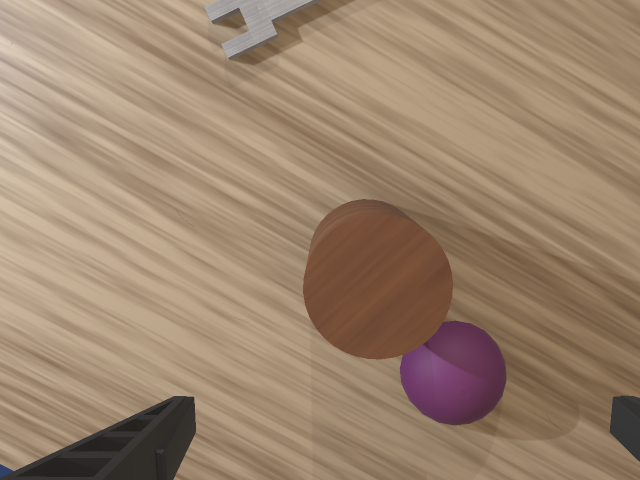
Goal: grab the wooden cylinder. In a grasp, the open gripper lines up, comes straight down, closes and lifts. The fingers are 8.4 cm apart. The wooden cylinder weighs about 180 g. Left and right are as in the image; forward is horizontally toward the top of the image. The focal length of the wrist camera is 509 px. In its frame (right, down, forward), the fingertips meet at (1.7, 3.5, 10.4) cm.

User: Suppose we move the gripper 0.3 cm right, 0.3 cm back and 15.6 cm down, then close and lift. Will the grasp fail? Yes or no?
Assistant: No
